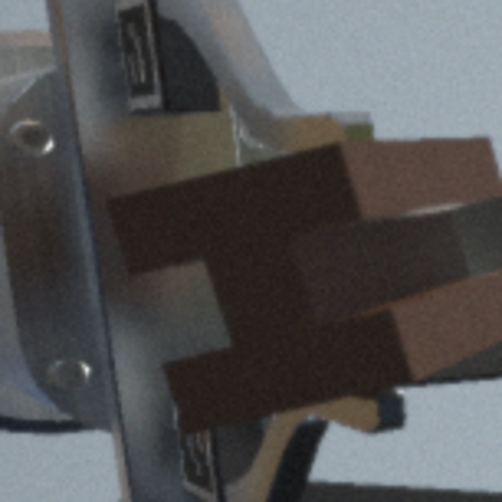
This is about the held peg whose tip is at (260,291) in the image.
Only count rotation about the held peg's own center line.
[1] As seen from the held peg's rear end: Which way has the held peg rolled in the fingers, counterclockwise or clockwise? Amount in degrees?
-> 11 degrees clockwise
